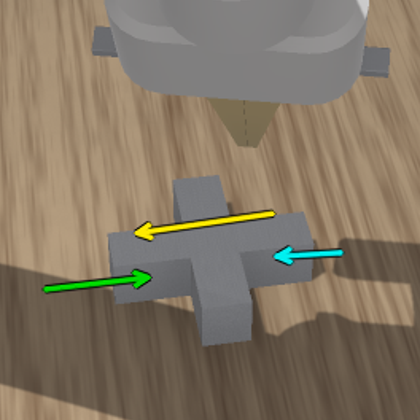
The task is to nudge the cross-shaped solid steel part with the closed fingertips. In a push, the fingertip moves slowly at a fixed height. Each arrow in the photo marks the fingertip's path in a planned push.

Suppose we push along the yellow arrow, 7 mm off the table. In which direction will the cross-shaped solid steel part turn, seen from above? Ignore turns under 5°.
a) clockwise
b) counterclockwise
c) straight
b

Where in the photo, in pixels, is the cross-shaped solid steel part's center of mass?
(210, 257)

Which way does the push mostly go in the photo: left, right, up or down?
left
